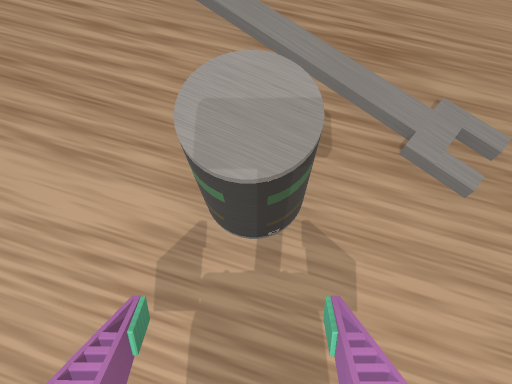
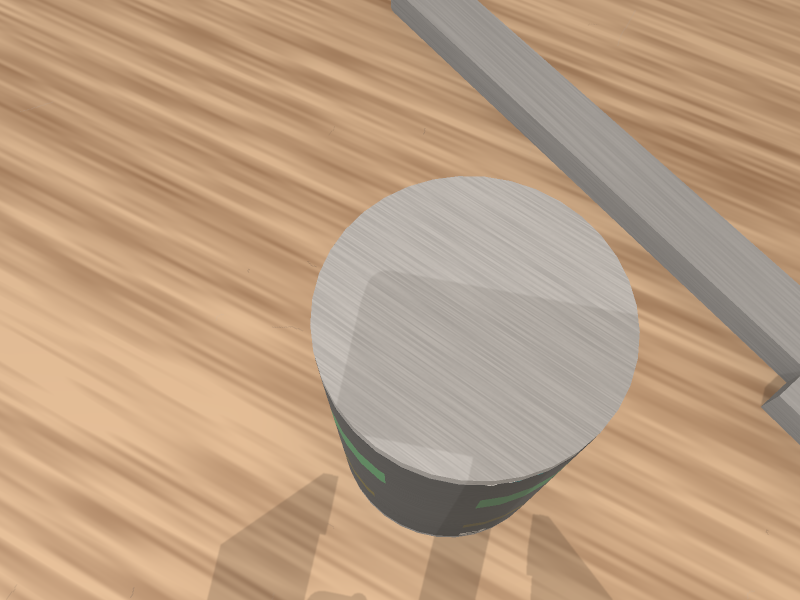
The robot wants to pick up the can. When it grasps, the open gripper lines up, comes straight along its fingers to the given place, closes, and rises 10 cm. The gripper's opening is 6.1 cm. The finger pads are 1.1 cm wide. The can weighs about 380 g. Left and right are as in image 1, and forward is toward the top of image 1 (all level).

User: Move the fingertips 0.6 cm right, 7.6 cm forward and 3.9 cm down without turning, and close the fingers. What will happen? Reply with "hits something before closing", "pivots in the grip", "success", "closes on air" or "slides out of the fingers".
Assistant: hits something before closing
